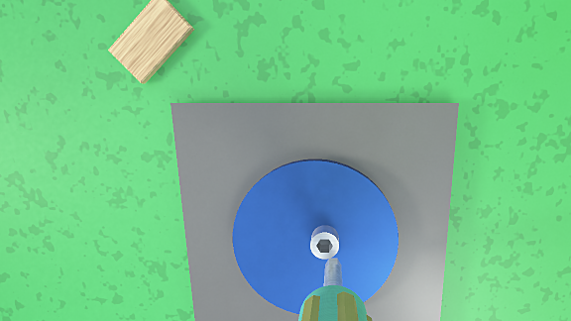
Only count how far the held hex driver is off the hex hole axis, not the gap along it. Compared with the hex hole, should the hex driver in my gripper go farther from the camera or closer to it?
It should go closer to the camera.
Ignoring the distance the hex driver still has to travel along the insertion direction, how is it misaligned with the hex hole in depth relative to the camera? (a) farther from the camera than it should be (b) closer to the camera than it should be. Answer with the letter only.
a
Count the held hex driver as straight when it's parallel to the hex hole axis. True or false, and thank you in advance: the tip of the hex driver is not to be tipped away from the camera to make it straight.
True
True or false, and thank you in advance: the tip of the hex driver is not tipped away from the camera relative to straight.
False
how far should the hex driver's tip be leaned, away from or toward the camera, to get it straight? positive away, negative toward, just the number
-6°
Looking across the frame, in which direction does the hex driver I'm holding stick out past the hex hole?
To the right.
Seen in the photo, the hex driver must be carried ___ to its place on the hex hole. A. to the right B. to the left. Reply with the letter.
B
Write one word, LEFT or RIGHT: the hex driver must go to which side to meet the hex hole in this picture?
LEFT
